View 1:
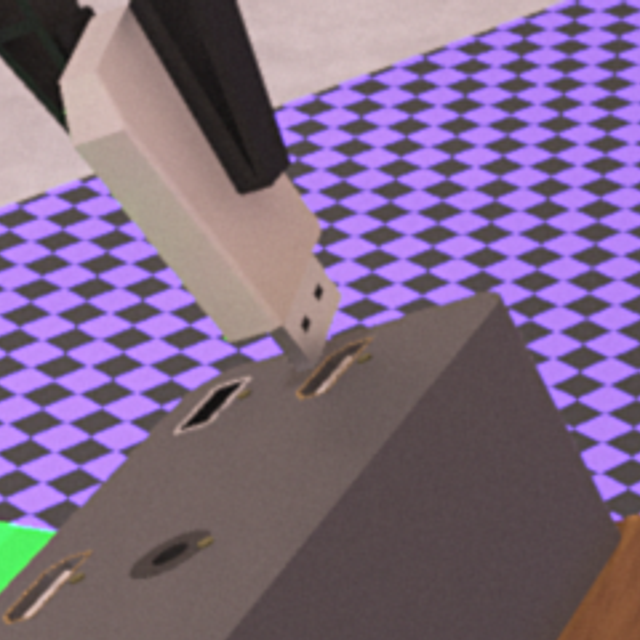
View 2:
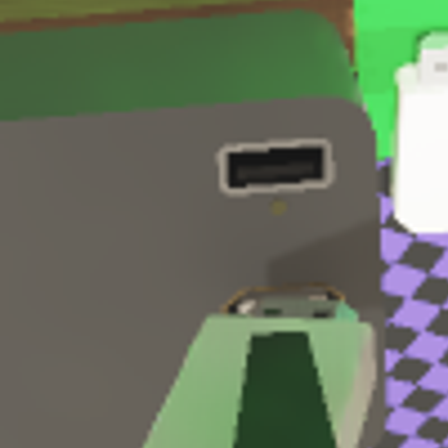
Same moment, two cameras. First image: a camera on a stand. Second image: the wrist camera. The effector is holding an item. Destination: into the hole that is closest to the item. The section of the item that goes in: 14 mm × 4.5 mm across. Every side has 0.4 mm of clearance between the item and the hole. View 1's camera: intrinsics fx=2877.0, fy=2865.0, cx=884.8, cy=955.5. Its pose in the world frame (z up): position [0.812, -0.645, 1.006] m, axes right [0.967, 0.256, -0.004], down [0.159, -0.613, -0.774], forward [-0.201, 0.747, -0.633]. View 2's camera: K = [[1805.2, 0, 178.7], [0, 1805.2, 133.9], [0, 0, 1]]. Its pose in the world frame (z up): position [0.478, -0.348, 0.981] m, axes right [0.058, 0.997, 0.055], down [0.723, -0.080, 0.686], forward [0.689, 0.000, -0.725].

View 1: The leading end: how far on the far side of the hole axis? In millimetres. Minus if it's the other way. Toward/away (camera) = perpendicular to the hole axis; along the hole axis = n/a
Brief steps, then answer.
View 1: leading end at (316, 336), hole at (331, 369)
View 2: leading end at (303, 313), hole at (284, 307)
Let g be the gap along the axis, d the offset away from view 1's camera, and s the offset to the right in view 1
s ≈ 0.4 mm
In view 1 it looks 4.6 mm out along the axis: 0.96 g + 0.26 d = 4.6
In view 2 it looks 2.2 mm across the axis (right is positive): 0.88 d + 0.47 s = 2.2
Solving: g = 4.2 mm, d = 2.3 mm
Answer: 2.3
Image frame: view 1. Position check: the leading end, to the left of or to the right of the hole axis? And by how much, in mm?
Right, 0.4 mm
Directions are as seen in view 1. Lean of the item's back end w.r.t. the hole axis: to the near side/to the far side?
Near side
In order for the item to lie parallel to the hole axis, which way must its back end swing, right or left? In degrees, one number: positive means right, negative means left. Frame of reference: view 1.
8
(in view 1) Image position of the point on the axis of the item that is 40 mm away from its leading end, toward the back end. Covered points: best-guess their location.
(131, 93)
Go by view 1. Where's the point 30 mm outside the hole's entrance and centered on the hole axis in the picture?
(216, 159)
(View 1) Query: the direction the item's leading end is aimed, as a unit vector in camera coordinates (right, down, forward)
[0.42, 0.58, 0.69]
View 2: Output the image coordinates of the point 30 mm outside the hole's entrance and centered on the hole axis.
(306, 424)
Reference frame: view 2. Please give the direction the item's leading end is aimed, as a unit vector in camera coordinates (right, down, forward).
[0.24, -0.38, 0.90]
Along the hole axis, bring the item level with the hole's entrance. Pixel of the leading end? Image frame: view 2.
(300, 299)
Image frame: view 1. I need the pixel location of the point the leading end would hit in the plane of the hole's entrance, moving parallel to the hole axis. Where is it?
(331, 364)
